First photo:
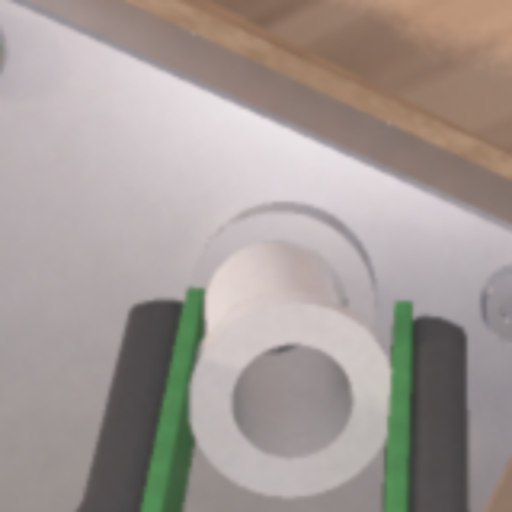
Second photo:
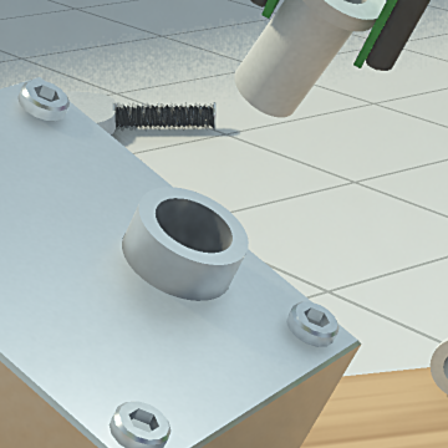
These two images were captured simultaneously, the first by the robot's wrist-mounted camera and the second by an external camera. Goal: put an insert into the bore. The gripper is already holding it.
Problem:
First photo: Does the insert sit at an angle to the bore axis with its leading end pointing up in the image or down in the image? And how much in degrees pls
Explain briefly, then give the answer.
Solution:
Leading end at (271, 305)
10 mm back along its center line: (281, 353)
If it were straight, that would be at (259, 336)
The difference has a component of 17.5 px down in the image
At about 15.95 px/mm, that's 17.5 / 15.95 = 1.1 mm
Its rear end leans asin(1.1 / 10) = 6° that way, so its leading end points up in the image
Answer: up, 6 degrees
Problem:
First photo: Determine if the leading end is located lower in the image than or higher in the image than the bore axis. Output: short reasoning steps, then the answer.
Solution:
Leading end at (271, 305), bore at (280, 306)
Gap along the axis ≈ 19.7 mm
Pushed straight in, it lands at (288, 257)
Its miss has a component of 49.2 px up in the image
Scale that way ≈ 12.52 px/mm
Offset = 49.2 / 12.52 = 3.9 mm
Answer: higher
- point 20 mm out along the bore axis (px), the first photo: (261, 363)
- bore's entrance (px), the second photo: (194, 225)
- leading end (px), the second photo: (265, 90)
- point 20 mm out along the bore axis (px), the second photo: (254, 100)
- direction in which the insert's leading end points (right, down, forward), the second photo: [-0.52, 0.57, 0.64]
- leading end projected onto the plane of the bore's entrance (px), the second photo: (206, 212)
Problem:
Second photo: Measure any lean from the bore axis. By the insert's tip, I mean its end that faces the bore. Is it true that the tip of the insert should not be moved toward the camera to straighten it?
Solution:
No
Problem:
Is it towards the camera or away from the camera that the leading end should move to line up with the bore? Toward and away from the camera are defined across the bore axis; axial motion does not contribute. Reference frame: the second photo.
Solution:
towards
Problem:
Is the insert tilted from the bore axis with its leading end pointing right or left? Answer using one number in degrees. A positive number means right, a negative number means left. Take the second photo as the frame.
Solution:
-8
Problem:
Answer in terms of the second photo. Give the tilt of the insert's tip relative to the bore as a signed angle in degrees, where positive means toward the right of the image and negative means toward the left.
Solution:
-8°
